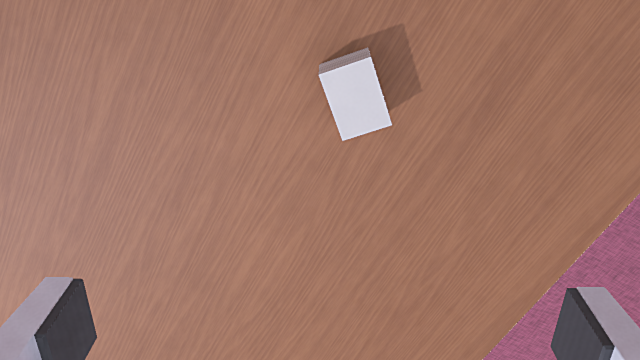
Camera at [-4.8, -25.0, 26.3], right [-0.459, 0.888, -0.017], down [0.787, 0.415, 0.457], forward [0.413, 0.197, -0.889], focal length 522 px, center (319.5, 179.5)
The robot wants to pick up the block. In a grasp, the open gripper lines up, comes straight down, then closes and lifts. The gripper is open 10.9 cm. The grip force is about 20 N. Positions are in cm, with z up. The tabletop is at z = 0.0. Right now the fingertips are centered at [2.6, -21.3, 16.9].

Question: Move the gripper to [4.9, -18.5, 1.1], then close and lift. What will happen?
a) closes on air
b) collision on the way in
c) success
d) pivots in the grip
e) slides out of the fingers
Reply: a

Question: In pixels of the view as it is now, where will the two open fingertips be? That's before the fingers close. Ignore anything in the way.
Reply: [251, 157] and [456, 160]

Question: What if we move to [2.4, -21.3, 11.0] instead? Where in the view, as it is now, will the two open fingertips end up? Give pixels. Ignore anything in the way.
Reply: [164, 184] and [493, 190]

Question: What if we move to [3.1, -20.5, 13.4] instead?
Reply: [158, 250] and [521, 257]

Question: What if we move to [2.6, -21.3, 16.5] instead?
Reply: [98, 296] and [550, 305]
